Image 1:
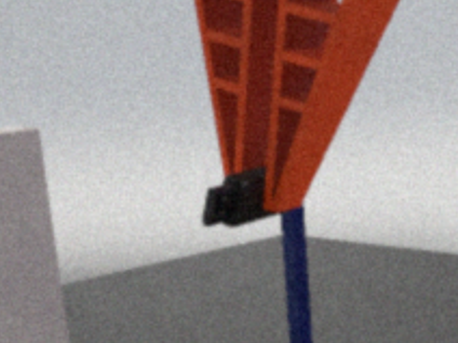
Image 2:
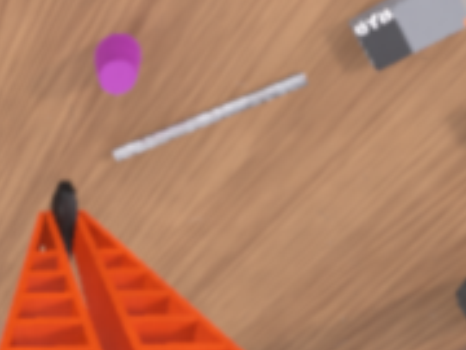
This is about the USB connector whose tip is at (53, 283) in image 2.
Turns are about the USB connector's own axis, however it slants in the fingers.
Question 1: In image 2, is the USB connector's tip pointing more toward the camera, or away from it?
Away
